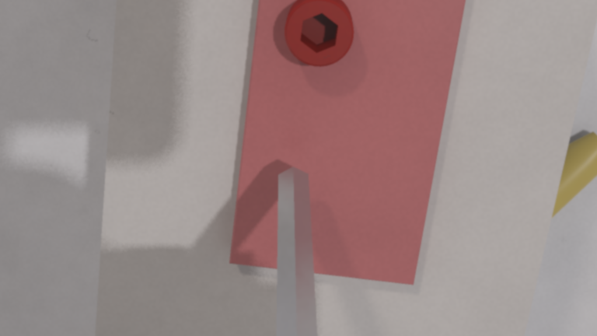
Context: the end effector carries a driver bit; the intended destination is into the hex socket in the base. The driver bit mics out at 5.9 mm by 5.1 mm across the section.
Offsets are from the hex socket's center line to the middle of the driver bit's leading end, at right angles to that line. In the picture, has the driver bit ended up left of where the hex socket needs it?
Yes
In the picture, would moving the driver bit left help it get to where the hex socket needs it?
No
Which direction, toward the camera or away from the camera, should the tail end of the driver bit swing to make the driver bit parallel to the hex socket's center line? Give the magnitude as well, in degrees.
7.0 degrees toward
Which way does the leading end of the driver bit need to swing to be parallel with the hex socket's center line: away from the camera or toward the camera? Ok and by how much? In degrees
7.0 degrees away
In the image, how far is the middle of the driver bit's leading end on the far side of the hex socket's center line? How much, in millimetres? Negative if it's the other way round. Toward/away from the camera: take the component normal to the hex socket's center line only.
26
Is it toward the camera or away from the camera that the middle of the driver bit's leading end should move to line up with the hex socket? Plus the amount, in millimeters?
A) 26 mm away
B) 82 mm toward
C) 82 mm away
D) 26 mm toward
D
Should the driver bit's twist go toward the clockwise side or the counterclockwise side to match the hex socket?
clockwise
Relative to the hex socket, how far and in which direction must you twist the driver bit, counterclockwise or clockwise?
Twist it 8.2° clockwise.
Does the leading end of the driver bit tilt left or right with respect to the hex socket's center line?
Left
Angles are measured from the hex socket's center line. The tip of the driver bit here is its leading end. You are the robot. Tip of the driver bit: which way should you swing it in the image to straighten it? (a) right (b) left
a
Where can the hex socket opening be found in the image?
[319, 33]
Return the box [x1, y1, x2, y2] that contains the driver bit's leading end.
[278, 166, 308, 195]
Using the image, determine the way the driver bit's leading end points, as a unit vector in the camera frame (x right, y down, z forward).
[-0.07, -0.41, 0.91]
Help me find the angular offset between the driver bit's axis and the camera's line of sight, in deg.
28.0
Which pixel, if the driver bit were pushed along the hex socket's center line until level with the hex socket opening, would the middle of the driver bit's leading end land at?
[294, 177]
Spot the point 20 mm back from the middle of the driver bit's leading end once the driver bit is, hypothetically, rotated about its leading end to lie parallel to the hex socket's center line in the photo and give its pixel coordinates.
[288, 228]
